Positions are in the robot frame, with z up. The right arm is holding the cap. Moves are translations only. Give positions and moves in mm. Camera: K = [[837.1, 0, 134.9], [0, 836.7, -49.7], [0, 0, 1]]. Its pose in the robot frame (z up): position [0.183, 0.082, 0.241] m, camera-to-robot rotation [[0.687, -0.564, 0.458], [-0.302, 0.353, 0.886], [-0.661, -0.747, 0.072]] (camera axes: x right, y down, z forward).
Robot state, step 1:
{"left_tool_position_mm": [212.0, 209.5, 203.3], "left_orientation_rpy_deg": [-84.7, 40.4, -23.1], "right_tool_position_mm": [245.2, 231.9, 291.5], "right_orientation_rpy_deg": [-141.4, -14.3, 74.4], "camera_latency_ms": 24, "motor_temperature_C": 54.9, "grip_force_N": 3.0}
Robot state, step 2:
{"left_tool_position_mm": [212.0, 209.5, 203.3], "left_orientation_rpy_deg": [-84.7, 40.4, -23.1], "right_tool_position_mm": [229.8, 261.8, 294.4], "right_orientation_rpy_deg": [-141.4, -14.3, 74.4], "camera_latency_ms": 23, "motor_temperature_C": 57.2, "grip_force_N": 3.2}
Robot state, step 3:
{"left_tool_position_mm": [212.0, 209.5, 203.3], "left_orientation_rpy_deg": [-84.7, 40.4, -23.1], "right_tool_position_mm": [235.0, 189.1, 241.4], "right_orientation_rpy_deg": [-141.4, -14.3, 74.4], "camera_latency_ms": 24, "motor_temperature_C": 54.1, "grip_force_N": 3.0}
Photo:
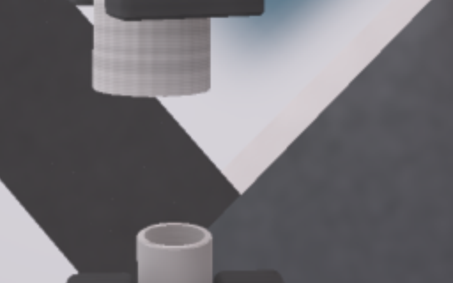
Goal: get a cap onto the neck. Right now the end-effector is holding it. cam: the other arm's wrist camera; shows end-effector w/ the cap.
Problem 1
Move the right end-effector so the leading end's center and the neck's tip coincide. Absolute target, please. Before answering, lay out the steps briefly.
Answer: Now at [235.0, 189.1, 241.4]
Move by [-9.0, 8.2, -18.1]
x: 235.0 - 9.0 = 226.0
y: 189.1 + 8.2 = 197.3
z: 241.4 - 18.1 = 223.3
Final answer: [226.0, 197.3, 223.3]

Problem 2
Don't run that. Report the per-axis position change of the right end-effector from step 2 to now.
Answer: [5.2, -72.7, -53.0]

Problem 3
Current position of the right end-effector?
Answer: [235.0, 189.1, 241.4]
